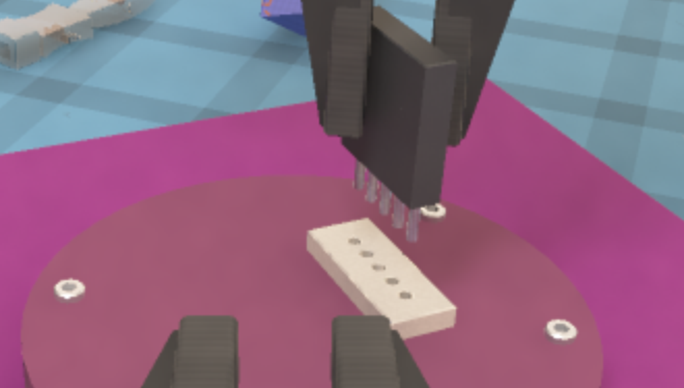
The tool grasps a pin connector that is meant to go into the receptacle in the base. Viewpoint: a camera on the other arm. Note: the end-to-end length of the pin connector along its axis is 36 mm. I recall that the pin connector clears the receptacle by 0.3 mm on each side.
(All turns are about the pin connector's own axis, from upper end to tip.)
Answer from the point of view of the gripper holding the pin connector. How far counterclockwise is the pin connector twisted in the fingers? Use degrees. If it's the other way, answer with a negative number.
32
